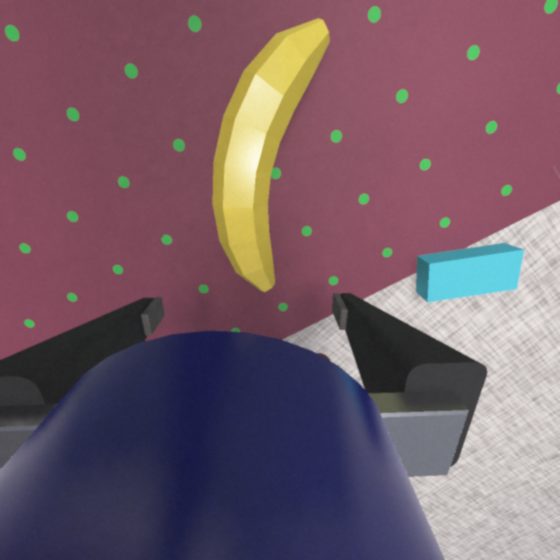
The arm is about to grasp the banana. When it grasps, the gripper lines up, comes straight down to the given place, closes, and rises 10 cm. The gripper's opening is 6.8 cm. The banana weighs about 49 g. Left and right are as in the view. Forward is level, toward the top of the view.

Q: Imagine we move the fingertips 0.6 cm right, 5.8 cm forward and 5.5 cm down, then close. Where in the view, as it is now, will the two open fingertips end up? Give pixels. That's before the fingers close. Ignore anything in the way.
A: (194, 151) and (329, 150)

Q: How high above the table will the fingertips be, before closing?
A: 0.4 cm

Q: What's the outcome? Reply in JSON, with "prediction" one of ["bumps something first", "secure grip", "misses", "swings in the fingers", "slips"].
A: {"prediction": "secure grip"}

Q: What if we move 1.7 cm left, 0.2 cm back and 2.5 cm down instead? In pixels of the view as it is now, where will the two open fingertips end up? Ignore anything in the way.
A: (146, 286) and (287, 283)

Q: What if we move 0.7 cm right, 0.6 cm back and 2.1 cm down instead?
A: (196, 297) and (337, 293)
